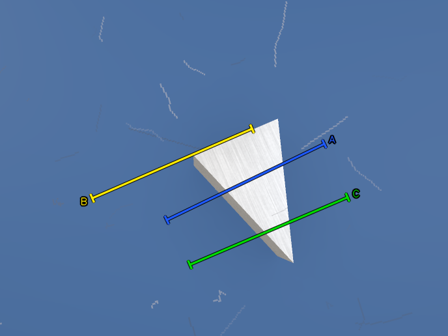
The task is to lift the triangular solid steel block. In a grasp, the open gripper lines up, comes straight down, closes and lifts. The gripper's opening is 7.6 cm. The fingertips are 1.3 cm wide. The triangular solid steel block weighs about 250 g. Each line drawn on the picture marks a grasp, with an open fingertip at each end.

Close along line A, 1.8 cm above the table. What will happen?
It's held firmly, and lifts cleanly.
